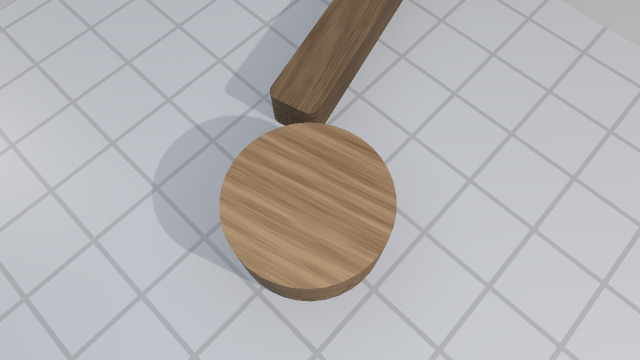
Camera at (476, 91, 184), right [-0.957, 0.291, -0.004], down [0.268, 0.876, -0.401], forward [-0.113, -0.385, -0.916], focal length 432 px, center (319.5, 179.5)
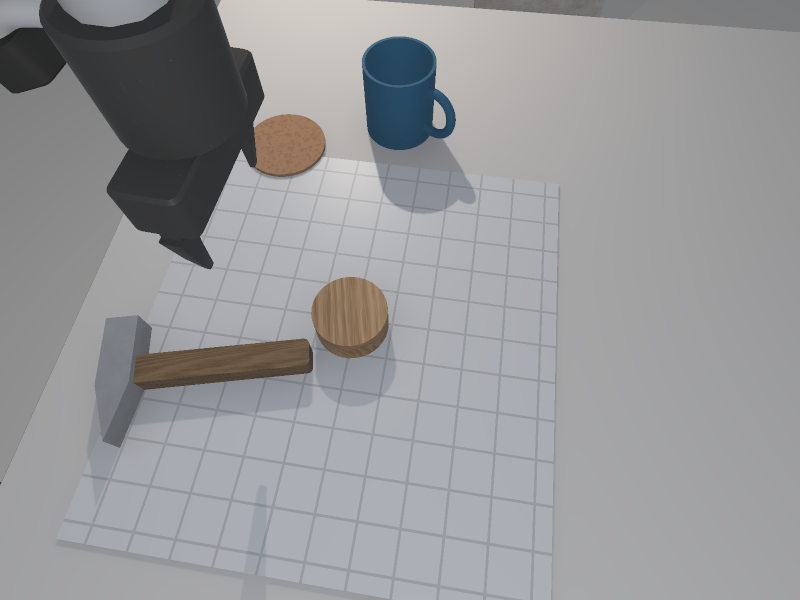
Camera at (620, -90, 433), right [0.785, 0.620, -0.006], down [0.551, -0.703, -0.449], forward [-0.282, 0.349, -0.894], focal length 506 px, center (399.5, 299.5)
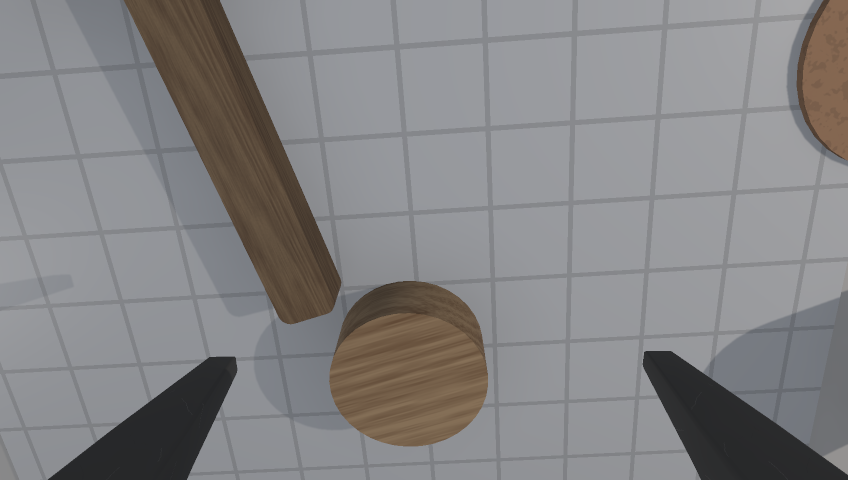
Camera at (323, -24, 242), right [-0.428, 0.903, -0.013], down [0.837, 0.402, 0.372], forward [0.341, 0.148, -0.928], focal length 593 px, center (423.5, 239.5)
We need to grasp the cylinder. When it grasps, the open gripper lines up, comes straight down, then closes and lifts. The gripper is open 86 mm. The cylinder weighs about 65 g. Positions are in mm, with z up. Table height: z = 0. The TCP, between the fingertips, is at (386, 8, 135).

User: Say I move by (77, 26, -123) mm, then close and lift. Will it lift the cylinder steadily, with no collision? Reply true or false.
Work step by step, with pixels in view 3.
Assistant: Open fingertips: (319, 362) and (508, 360)
Their height above the table: 12 mm
Way in: clear.
The fingers overlap it by 18 mm from their tips.
Width at the pads: 67 mm
Once gripped, the pads press on it head-on.
Weight: about 65 g
Center of mass: (409, 363), 1 mm horizontally from the middle of where it's gripped
The pads can hold that.
Answer: true

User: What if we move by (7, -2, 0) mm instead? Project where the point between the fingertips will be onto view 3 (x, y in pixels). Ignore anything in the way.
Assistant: (413, 383)
